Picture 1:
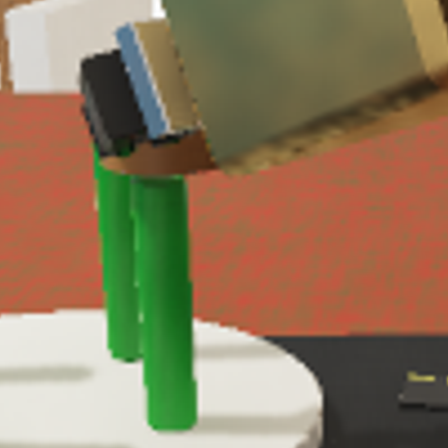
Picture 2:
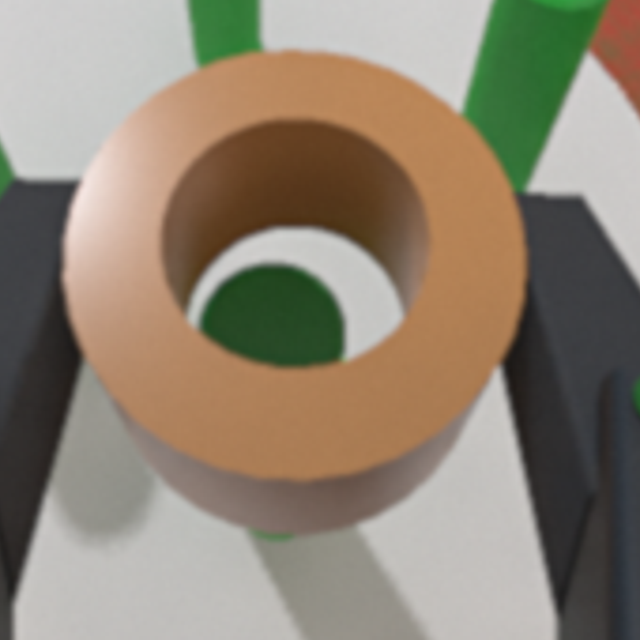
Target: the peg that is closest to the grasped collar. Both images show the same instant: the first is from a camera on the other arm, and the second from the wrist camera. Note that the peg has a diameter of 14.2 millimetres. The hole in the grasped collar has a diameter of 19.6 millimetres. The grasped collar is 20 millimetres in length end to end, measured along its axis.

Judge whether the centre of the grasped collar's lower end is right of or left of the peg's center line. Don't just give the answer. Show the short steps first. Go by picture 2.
Leading end at (295, 329), peg at (271, 329)
Gap along the axis ≈ 3.2 mm
Pushed straight on, it lands at (295, 341)
Its miss has a component of 23.3 px right
Scale that way ≈ 10.82 px/mm
Offset = 23.3 / 10.82 = 2.2 mm
Answer: right
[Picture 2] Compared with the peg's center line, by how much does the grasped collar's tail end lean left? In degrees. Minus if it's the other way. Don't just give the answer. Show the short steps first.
Leading end at (295, 329)
10 mm back along its center line: (295, 285)
If it were straight, that would be at (296, 285)
The difference has a component of 0.9 px left
At about 12.38 px/mm, that's 0.9 / 12.38 = 0.1 mm
Its tail end leans asin(0.1 / 10) = 1° that way, so its leading end points right
Answer: 1
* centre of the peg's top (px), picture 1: (158, 175)
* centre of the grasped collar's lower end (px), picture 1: (167, 161)
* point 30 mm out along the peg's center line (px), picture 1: (151, 49)
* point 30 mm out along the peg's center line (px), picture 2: (265, 169)
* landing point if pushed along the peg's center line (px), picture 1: (167, 174)
